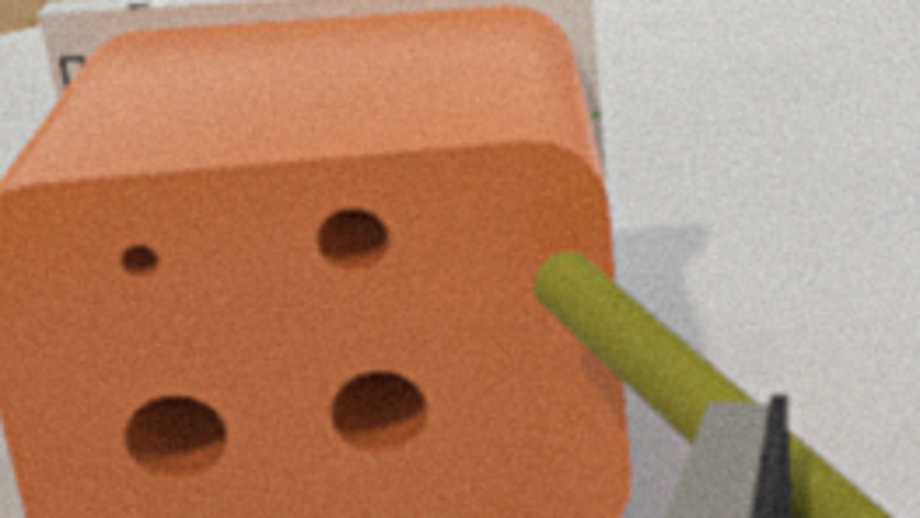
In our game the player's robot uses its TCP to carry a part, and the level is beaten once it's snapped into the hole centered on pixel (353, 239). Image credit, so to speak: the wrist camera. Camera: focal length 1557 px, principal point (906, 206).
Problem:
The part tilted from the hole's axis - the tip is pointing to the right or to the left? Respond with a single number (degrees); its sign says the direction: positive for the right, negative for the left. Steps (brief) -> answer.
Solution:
Tip at (563, 281)
30 mm back along its center line: (705, 407)
If it were straight, that would be at (584, 424)
The difference has a component of 123.8 px to the right
At about 11.39 px/mm, that's 123.8 / 11.39 = 10.9 mm
Its rear end leans asin(10.9 / 30) = 21° that way, so its tip points to the left
Answer: -21

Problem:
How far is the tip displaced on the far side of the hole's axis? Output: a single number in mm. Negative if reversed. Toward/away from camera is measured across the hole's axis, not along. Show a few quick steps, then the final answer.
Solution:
Tip at (563, 281), hole at (353, 239)
Gap along the axis ≈ 6.7 mm
Pushed straight in, it lands at (559, 255)
Its miss has a component of 17.4 px further from the camera
Scale that way ≈ 8.68 px/mm
Offset = 17.4 / 8.68 = 2.0 mm
Answer: 2.0

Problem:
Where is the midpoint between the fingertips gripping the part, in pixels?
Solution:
(906, 481)

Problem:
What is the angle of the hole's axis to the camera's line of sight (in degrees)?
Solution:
23°

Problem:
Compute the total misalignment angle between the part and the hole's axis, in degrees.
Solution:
21°
